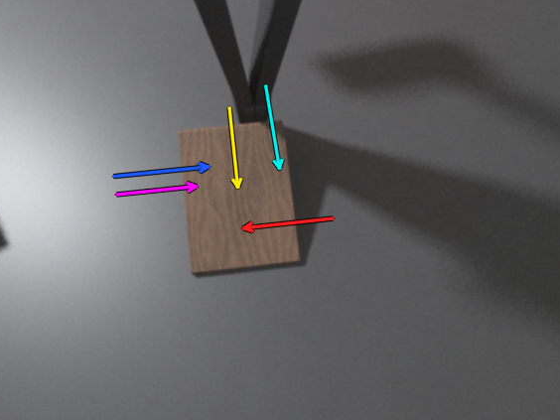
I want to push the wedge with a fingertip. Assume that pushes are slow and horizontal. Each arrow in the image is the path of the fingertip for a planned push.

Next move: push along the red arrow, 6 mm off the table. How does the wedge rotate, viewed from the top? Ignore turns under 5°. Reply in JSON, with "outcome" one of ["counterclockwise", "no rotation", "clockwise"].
{"outcome": "clockwise"}
